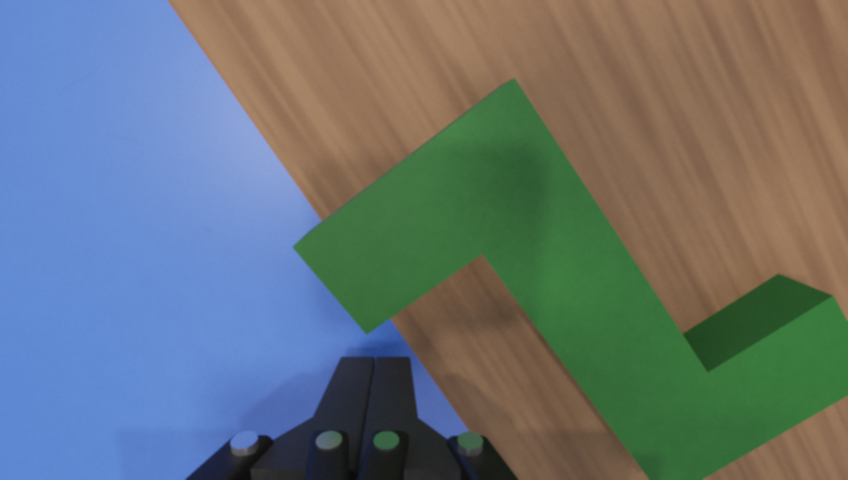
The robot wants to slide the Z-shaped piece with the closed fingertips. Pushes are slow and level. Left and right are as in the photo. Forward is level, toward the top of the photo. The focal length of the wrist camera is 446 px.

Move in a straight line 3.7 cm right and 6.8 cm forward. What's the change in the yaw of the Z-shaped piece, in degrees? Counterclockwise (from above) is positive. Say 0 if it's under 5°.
-40

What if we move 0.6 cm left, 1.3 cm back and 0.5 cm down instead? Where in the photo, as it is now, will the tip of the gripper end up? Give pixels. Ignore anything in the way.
(355, 421)
